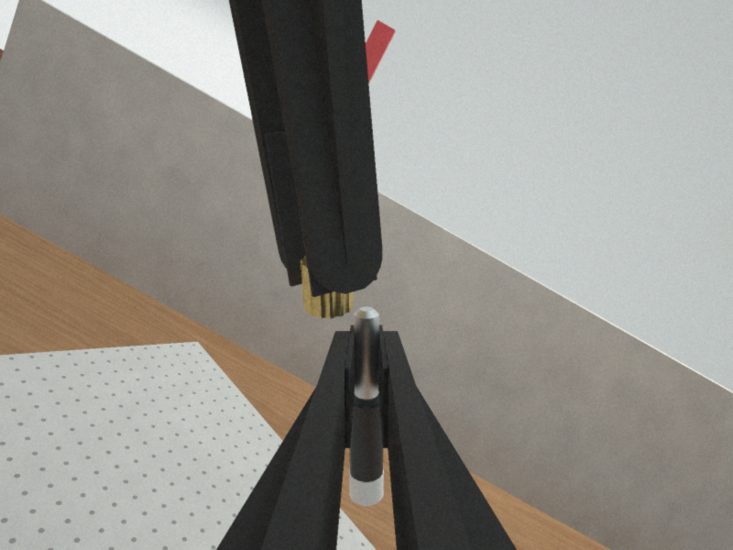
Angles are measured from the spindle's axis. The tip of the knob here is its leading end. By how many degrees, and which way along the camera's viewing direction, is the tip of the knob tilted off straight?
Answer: 11° away from the camera
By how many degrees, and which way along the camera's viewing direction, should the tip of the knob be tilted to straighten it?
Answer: 11° toward the camera
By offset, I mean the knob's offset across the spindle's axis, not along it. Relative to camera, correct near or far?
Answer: Far
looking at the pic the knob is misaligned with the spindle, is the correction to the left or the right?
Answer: to the right
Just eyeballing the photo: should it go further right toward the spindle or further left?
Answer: It should go further right.
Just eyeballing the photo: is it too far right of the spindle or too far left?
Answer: It's too far left.
